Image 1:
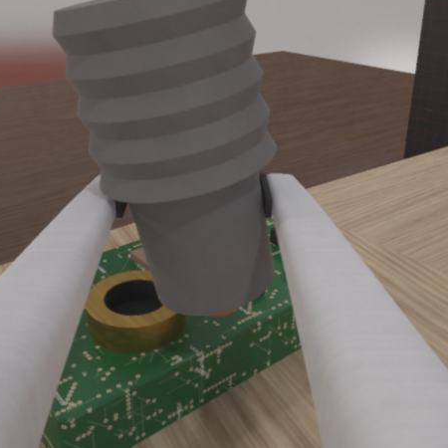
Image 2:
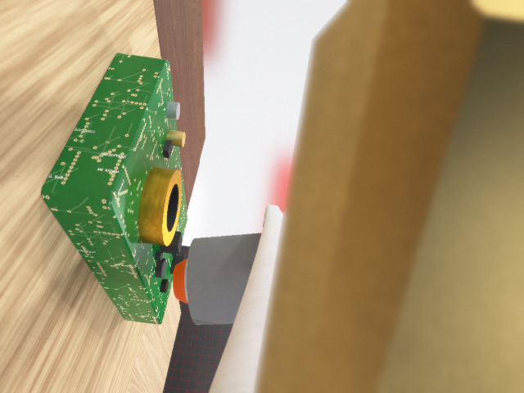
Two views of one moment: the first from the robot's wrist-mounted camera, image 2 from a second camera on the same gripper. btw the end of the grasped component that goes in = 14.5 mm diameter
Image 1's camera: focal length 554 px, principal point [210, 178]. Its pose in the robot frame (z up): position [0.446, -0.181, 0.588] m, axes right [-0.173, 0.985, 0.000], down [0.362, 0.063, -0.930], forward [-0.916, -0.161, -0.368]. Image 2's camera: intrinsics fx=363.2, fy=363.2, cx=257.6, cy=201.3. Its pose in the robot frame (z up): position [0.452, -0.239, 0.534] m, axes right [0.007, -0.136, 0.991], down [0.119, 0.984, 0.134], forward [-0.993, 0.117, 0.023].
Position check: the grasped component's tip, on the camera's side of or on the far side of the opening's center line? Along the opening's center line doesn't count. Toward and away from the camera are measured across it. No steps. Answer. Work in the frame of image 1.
camera's side

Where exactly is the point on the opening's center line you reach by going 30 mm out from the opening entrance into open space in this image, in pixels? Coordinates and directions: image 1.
[129, 184]

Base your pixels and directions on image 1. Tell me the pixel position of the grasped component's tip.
[221, 301]

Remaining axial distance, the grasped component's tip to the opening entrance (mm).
5.2 mm

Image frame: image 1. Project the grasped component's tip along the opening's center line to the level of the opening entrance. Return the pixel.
[220, 320]

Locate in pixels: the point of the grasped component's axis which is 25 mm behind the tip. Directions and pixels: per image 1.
[197, 203]

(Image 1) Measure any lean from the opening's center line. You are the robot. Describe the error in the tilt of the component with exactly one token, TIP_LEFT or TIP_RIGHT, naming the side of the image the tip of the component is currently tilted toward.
TIP_RIGHT

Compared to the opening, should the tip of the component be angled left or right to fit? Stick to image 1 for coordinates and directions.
Left.

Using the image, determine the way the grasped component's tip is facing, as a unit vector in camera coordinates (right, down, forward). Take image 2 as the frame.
[-1.00, 0.06, 0.04]

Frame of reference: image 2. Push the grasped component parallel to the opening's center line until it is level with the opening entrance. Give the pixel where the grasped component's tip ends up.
[161, 279]

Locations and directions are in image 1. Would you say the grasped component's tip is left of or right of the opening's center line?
right

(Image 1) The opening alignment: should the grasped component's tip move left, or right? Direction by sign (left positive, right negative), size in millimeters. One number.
+20.1

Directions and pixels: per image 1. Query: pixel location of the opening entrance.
[136, 296]

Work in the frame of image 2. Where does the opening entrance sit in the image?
[173, 207]

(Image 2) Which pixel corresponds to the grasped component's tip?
[177, 281]
